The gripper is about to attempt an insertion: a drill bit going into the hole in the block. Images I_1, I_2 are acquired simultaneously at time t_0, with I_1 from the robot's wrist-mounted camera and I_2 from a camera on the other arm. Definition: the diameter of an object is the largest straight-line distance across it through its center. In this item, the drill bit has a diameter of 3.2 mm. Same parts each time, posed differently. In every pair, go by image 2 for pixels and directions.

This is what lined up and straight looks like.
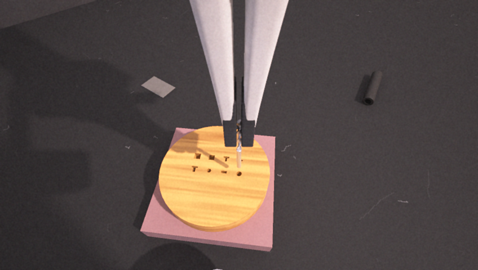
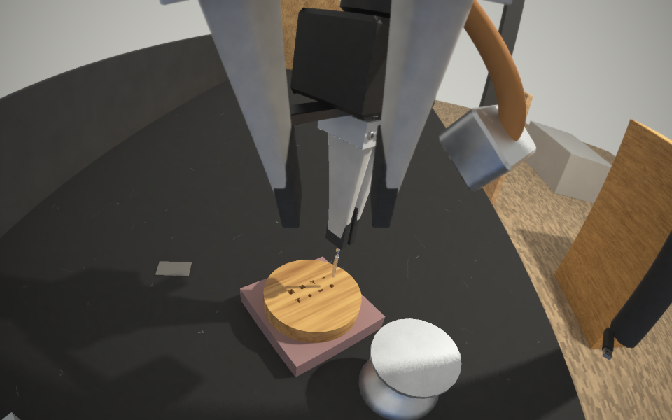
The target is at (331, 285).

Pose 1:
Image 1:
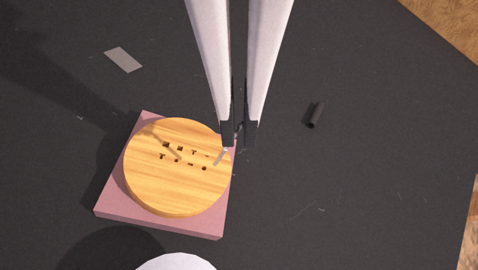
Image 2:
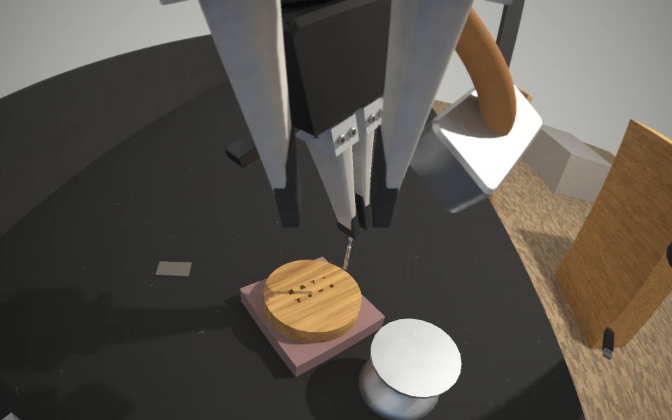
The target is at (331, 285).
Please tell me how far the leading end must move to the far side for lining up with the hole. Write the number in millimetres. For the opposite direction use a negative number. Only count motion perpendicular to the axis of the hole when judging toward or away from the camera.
4.1

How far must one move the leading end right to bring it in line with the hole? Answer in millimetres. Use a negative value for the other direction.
-8.3

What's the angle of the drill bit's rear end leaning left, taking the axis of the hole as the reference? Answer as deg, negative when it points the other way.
1

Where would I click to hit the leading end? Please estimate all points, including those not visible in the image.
(345, 268)

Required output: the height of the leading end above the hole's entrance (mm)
26.9 mm
